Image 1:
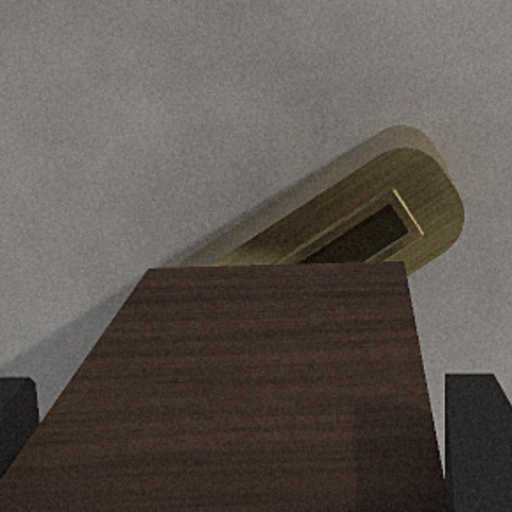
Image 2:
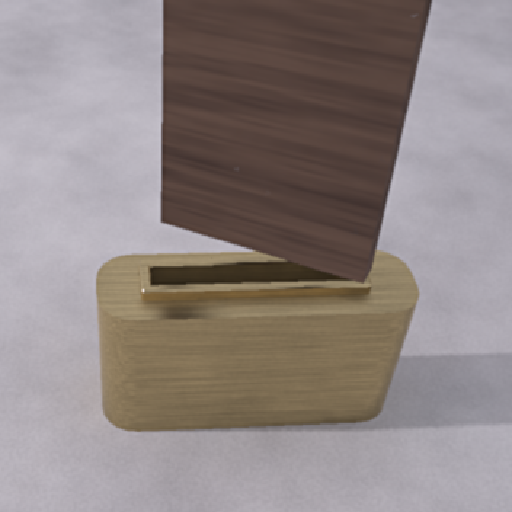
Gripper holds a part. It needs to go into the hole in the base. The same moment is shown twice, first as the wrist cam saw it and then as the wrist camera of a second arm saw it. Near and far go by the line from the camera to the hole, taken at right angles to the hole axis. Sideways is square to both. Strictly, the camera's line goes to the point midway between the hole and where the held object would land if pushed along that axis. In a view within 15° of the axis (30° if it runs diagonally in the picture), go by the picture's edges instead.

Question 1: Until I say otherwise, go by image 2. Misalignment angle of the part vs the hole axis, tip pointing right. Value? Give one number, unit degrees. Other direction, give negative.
1

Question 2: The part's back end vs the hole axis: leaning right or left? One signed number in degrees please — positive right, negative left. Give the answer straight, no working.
-1

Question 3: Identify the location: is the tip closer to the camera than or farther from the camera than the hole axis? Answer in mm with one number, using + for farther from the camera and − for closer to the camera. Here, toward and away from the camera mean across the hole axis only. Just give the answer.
-5.2

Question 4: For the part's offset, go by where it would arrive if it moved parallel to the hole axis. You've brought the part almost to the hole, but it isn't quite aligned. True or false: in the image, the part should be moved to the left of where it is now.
True

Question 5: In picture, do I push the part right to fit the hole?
No

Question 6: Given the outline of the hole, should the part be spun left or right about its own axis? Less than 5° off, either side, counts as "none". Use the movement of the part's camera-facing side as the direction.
right

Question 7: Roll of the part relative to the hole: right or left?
left

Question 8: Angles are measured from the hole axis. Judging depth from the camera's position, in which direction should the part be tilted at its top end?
Toward the camera's position

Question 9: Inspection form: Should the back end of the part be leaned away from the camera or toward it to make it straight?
The back end should be leaned 3° toward the camera.
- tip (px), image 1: (278, 279)
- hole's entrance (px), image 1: (298, 284)
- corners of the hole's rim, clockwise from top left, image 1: (187, 335), (389, 203), (409, 232), (206, 364)
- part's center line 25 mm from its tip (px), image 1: (265, 331)
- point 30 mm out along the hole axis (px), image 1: (280, 336)
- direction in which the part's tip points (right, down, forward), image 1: [-0.07, -0.12, 0.99]
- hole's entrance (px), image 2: (254, 272)
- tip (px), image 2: (262, 245)
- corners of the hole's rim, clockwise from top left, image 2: (149, 265), (353, 260), (360, 279), (151, 284)
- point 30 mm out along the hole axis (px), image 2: (269, 159)
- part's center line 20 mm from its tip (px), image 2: (271, 162)
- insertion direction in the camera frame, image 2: [-0.03, 0.71, 0.70]
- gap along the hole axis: 11.6 mm
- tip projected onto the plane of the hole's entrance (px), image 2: (256, 286)
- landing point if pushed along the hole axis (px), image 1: (284, 262)

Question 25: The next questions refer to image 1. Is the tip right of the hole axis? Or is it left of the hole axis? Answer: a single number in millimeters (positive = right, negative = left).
-4.0

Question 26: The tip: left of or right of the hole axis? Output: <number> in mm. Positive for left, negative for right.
4.0

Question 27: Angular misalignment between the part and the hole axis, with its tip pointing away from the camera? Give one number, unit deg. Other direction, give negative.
-2

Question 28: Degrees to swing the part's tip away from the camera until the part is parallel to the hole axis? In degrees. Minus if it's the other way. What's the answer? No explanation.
2
